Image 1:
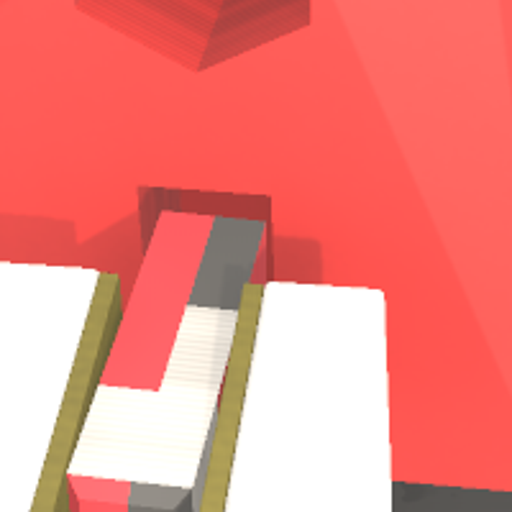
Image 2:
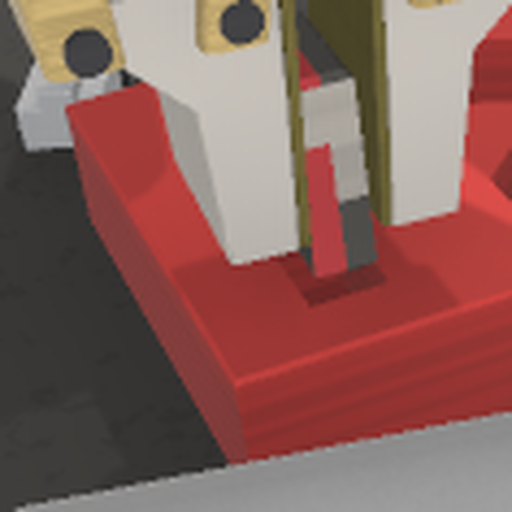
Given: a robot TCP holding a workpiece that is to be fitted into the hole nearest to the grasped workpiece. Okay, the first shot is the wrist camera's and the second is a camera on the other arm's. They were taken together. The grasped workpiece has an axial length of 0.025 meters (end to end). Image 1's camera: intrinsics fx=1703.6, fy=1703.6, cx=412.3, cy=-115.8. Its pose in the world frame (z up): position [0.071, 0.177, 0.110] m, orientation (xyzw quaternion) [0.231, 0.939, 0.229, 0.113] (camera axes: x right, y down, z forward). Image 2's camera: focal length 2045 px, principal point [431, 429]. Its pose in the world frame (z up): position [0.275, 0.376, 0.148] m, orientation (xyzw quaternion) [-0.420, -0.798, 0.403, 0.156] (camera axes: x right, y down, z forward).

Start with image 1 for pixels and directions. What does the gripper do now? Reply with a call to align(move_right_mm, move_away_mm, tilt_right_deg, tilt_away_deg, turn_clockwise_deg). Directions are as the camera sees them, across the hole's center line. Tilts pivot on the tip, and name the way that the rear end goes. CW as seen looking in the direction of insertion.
align(-0.6, 0.9, 0, 0, -2)
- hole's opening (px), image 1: [210, 292]
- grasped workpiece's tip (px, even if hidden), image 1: [218, 298]
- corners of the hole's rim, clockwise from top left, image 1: [136, 185], [270, 195], [278, 393], [154, 382]
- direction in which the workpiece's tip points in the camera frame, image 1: [0.11, -0.48, 0.87]
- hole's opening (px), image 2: [320, 253]
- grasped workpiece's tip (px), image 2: [323, 239]
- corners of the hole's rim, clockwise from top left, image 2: [253, 226], [329, 202], [389, 282], [310, 307]
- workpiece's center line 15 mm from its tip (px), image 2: [306, 125]
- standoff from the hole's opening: 1 mm
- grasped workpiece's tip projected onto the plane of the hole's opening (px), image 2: [324, 248]
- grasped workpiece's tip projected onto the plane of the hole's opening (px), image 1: [221, 286]
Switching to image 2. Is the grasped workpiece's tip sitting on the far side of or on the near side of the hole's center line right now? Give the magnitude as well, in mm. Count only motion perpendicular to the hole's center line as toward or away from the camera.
1 mm to the far side
